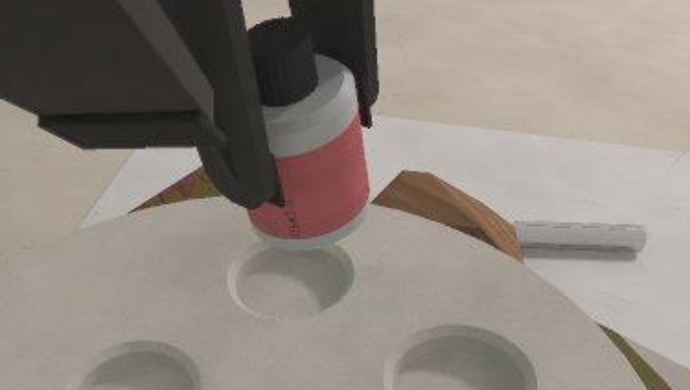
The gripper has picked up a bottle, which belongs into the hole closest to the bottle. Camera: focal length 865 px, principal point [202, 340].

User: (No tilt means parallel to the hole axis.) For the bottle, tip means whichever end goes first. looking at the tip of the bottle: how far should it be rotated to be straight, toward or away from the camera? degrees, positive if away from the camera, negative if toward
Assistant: -2°
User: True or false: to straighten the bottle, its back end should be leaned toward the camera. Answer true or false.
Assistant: false
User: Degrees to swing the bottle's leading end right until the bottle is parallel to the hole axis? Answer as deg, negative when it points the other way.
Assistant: -6
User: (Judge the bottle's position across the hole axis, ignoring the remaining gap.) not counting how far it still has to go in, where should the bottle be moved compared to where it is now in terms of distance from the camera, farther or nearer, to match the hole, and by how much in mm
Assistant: farther, 8.4 mm
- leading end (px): [310, 214]
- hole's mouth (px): [289, 274]
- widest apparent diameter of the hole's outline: 113 px
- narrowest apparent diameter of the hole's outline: 75 px
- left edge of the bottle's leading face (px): [259, 223]
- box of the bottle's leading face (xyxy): [259, 180, 363, 250]
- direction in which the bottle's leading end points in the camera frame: [0.25, 0.65, 0.72]
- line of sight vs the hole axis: 48 degrees
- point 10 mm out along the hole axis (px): [287, 247]
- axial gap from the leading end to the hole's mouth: 27.0 mm
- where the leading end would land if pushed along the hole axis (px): [315, 293]
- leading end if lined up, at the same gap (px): [282, 195]
